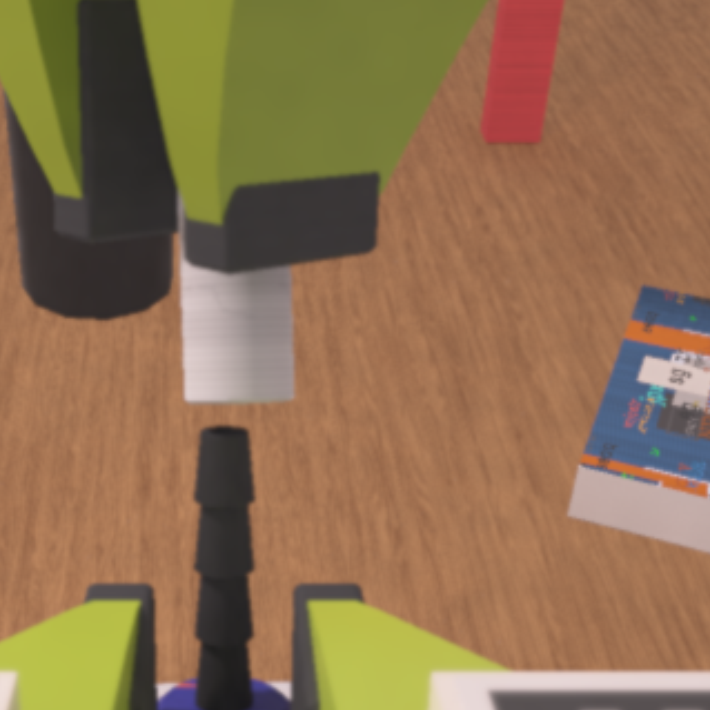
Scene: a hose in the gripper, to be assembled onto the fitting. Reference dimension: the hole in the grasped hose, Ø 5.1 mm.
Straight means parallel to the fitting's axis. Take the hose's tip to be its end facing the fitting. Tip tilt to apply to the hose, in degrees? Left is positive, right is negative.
+2°
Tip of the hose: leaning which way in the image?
Right
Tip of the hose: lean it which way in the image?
Left
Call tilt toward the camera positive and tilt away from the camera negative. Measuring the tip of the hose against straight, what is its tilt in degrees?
+11°
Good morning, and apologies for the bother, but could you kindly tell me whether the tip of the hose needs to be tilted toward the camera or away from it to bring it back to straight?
Away
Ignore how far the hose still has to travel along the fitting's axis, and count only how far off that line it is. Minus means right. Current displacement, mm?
-1.1 mm
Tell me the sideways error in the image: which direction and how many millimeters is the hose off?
Right, 1.1 mm
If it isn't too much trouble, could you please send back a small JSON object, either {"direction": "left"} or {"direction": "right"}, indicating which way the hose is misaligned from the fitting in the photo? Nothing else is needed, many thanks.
{"direction": "right"}
